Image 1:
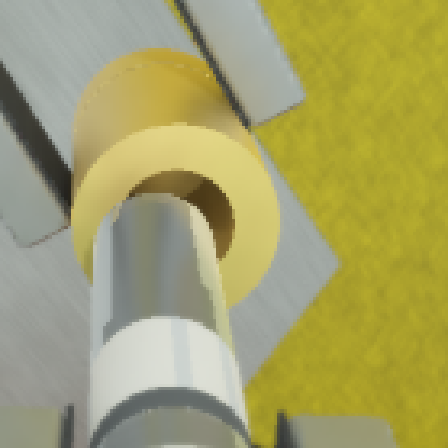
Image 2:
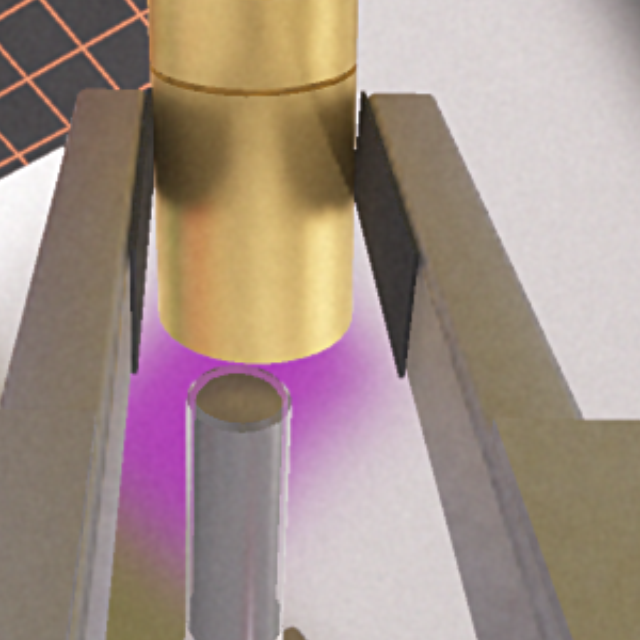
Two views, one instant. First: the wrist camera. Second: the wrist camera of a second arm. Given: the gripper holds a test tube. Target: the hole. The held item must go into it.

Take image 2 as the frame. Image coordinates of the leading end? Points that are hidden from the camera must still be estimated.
(239, 392)
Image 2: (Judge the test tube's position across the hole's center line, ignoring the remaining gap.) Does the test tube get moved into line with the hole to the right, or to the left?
right
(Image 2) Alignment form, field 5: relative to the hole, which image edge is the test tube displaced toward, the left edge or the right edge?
Left edge
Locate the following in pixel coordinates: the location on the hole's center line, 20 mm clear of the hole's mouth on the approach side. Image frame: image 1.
(186, 277)
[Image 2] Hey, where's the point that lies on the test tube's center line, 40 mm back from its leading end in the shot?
(234, 611)
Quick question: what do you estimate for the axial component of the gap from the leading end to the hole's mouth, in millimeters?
12.2 mm
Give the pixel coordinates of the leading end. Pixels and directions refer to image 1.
(153, 247)
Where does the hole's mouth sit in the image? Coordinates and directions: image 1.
(176, 226)
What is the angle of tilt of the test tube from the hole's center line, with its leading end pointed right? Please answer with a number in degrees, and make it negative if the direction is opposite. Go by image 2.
2
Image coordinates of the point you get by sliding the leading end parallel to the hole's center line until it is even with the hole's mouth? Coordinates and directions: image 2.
(238, 318)
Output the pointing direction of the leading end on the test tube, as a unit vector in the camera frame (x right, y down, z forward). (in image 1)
[-0.01, -0.38, 0.92]
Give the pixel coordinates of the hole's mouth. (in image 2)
(254, 307)
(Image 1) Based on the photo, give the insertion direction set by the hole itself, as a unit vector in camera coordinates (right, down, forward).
[-0.03, -0.36, 0.93]
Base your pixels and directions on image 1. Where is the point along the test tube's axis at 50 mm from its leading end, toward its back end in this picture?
(168, 427)
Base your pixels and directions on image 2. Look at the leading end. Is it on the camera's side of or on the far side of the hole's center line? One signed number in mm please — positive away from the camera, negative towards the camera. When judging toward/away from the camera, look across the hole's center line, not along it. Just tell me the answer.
-2.9
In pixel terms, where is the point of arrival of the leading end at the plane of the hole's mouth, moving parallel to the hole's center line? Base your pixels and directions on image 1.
(149, 217)
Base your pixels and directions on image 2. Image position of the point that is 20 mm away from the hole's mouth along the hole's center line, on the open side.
(255, 425)
